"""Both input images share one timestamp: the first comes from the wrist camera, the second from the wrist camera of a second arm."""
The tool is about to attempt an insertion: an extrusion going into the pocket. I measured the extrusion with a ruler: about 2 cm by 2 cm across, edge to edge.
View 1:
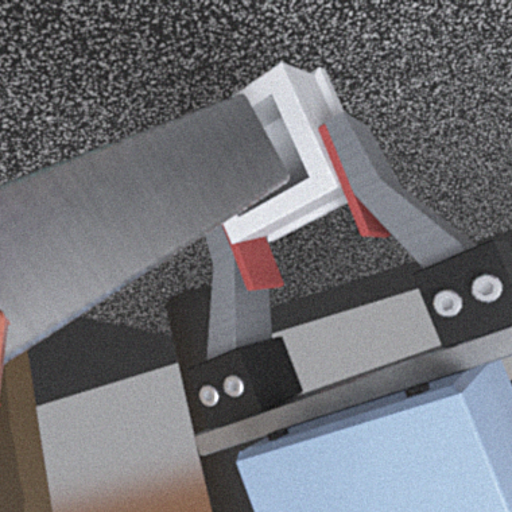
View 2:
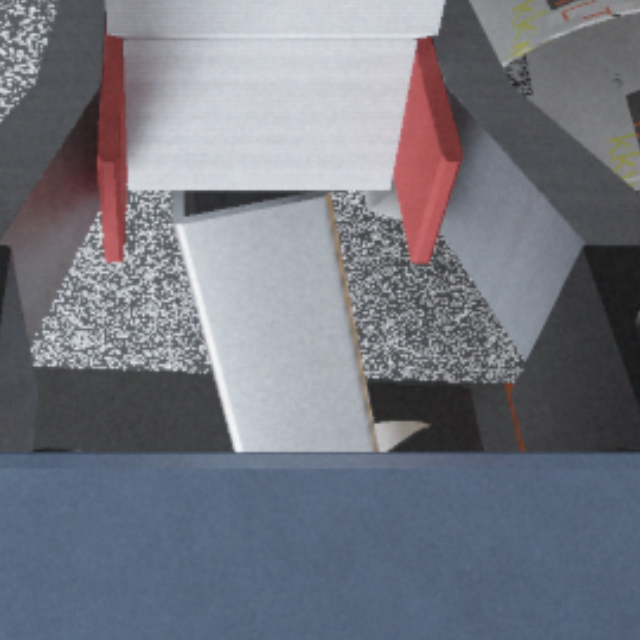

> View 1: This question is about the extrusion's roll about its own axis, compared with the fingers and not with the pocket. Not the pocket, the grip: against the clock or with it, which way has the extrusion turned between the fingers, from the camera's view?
against
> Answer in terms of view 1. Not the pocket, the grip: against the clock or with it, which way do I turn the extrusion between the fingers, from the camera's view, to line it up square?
with
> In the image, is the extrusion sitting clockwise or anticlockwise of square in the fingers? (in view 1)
anticlockwise
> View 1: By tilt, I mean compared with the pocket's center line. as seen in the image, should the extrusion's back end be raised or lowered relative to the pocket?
it should be raised.
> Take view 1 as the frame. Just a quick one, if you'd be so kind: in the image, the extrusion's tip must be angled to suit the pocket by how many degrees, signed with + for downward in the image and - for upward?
+16.5°
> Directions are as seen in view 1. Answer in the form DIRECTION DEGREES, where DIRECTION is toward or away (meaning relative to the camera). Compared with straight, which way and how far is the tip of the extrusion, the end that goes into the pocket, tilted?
toward 5.8
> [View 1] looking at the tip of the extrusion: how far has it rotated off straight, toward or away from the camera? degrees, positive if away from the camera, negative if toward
-5.8°
